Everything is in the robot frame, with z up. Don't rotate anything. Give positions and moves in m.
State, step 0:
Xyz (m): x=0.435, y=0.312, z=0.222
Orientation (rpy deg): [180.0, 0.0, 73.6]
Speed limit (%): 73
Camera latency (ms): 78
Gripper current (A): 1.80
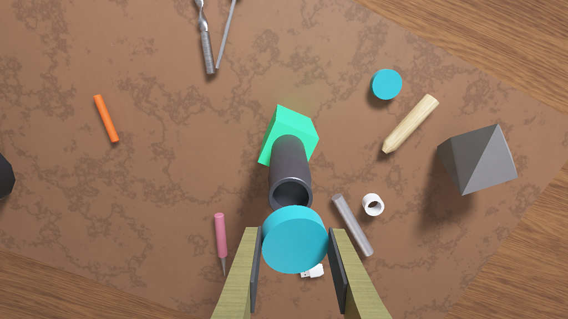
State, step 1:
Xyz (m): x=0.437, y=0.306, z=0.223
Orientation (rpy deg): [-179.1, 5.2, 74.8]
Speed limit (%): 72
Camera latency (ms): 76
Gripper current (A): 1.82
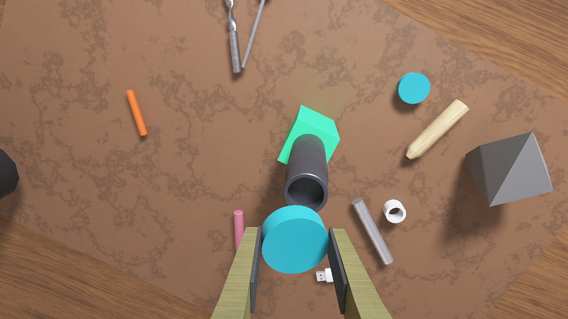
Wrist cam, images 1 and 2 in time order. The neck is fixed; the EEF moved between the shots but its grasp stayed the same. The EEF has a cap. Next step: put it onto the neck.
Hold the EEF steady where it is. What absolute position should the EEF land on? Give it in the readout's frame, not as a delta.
x=0.437, y=0.306, z=0.223
